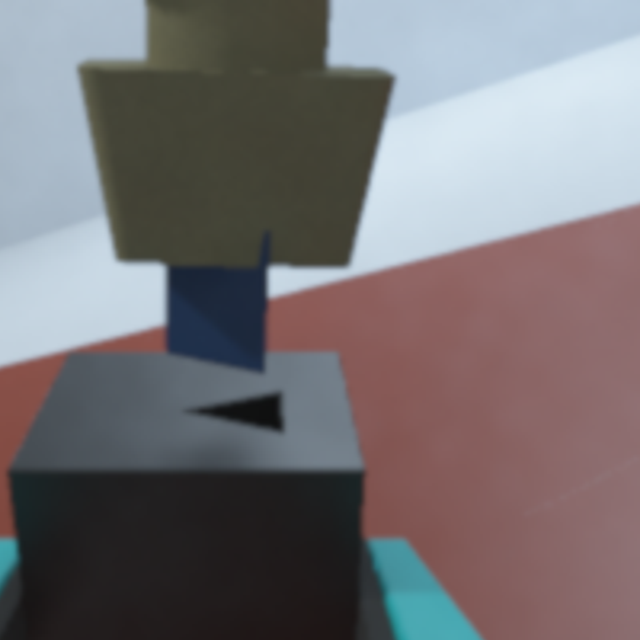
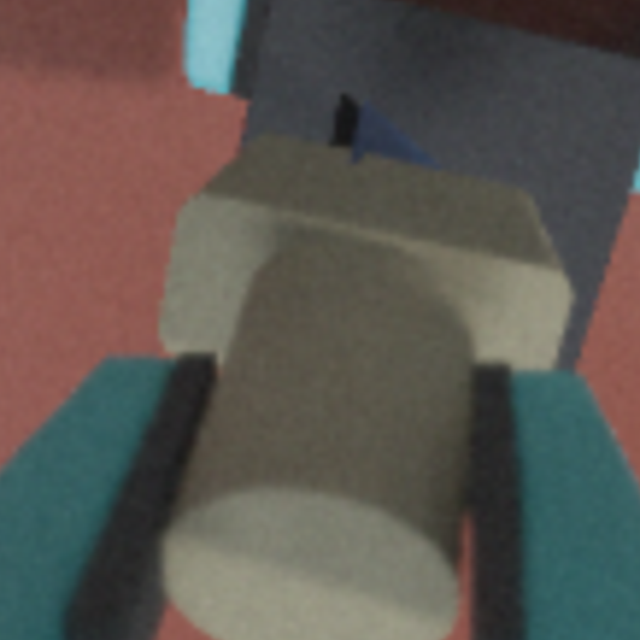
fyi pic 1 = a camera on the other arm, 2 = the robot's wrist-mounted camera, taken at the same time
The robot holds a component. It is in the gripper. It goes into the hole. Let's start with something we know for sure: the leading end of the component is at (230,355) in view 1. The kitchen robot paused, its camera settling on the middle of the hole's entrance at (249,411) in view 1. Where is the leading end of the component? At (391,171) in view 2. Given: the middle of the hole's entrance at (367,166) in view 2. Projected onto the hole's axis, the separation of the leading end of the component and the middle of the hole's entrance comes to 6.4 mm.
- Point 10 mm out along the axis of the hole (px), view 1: (248,308)
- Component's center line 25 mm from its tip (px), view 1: (237,53)
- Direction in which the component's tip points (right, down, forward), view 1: [-0.03, 0.89, 0.46]
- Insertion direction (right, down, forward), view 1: [0.00, 0.89, 0.45]
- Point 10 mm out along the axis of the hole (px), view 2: (359,218)
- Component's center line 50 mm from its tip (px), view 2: (316,545)
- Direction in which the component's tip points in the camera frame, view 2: [0.04, -0.43, 0.90]
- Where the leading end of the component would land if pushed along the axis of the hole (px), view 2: (395,139)
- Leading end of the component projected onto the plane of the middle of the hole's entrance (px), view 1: (231,421)

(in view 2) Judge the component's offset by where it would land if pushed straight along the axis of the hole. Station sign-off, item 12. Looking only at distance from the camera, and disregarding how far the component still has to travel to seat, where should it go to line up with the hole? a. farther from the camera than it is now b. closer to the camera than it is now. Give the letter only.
a

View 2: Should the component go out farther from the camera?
Yes
